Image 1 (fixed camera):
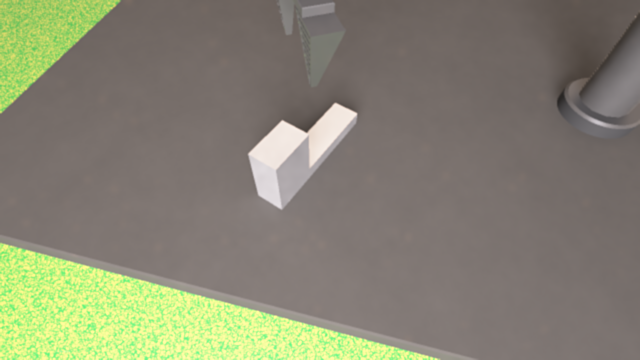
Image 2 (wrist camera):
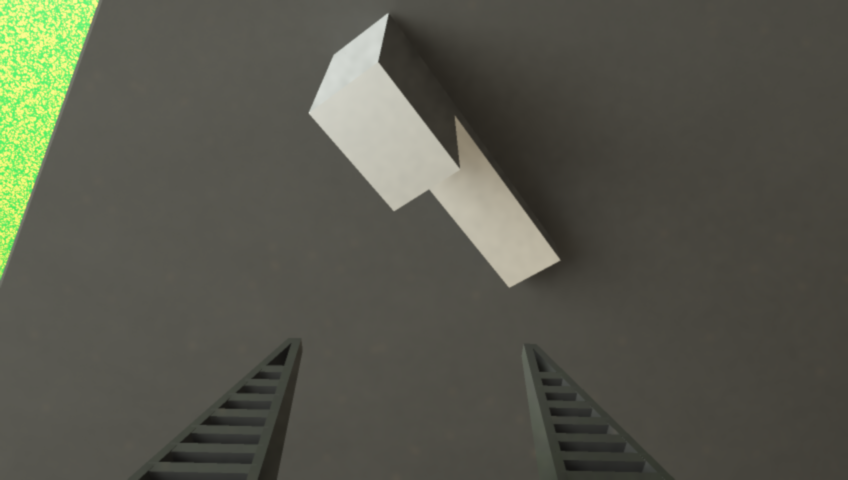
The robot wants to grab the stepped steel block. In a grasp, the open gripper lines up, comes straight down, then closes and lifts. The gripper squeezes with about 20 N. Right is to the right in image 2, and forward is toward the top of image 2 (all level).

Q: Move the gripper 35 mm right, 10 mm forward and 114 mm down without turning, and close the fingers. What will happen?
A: A finger hits the stepped steel block on the way in.

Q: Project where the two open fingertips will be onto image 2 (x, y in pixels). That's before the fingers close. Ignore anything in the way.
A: (426, 142) and (570, 146)

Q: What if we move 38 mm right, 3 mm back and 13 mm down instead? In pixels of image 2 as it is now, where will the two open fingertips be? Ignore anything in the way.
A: (438, 320) and (643, 325)

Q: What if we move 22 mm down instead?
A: (314, 294) and (513, 299)
